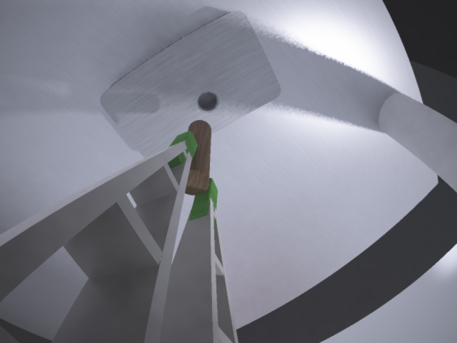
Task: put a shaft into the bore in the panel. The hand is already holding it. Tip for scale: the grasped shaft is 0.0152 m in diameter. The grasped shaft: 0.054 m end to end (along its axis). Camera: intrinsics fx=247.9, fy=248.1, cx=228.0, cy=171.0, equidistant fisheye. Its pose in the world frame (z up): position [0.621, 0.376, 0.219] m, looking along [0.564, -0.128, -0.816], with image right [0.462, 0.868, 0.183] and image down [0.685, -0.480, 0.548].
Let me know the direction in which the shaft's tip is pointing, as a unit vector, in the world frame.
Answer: [0.04, 0.14, -0.99]
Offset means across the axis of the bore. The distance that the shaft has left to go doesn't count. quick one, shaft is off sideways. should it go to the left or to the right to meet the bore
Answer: to the right
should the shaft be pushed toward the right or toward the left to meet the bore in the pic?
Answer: toward the right
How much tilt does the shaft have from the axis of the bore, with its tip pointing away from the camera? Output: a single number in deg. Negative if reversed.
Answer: 0
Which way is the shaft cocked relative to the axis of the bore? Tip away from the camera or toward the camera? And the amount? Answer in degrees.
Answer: 0 deg
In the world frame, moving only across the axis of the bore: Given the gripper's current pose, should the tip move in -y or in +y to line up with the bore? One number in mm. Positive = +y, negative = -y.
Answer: 11.1
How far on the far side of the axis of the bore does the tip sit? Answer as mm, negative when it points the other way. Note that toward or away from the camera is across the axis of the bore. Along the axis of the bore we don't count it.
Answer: 1.8
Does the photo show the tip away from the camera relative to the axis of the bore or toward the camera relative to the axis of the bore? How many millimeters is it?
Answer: Away, 1.8 mm
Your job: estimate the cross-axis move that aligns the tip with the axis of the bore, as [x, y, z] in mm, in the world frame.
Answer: [1.3, 11.1, 0.0]
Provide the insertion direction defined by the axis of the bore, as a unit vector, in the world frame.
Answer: [0.00, 0.00, -1.00]
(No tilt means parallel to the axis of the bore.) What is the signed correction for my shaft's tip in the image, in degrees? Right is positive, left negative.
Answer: -9°
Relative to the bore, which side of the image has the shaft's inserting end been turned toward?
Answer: Right
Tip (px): [199, 130]
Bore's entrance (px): [207, 102]
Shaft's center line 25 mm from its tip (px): [197, 150]
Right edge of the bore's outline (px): [217, 99]
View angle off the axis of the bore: 19 deg
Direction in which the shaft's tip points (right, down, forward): [-0.04, -0.58, 0.81]
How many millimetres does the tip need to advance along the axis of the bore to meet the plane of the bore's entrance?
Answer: Can't tell exactly from this far: roughly 29 to 50 mm. A closer look would help.
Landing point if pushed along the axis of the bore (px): [195, 108]
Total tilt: 9 deg
